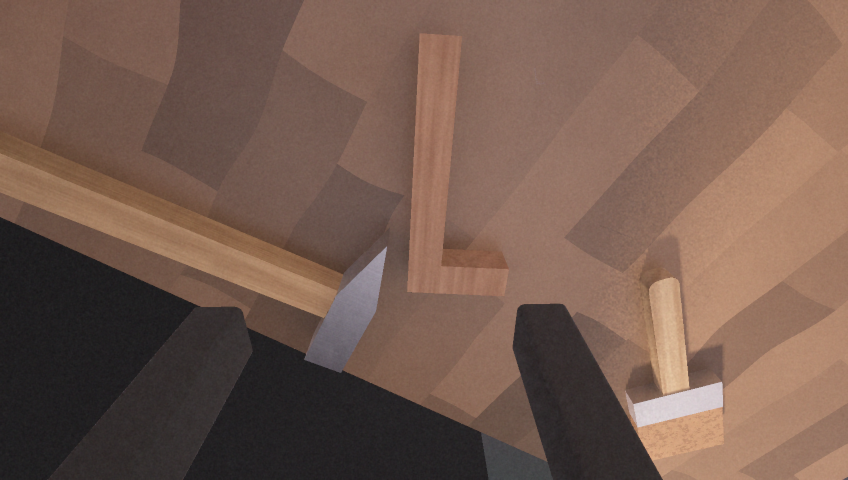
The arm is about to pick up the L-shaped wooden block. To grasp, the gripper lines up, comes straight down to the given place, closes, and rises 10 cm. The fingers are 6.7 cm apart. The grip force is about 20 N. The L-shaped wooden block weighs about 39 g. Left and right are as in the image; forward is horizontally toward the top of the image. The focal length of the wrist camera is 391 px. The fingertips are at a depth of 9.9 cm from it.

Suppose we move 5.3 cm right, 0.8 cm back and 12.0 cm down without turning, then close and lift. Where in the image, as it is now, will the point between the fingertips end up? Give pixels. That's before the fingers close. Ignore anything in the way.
[499, 196]

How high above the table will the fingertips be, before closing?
1.1 cm

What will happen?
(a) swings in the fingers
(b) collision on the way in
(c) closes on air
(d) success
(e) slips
b

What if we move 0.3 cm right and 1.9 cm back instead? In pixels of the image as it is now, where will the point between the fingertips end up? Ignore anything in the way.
[394, 381]

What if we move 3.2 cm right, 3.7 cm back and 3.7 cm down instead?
[479, 341]

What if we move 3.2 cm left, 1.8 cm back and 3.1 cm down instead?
[300, 311]

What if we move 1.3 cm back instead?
[384, 365]

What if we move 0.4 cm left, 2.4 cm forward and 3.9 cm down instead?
[376, 188]

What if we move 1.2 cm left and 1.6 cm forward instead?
[329, 275]

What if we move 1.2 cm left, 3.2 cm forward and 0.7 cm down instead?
[326, 198]

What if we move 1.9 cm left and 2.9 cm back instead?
[318, 407]
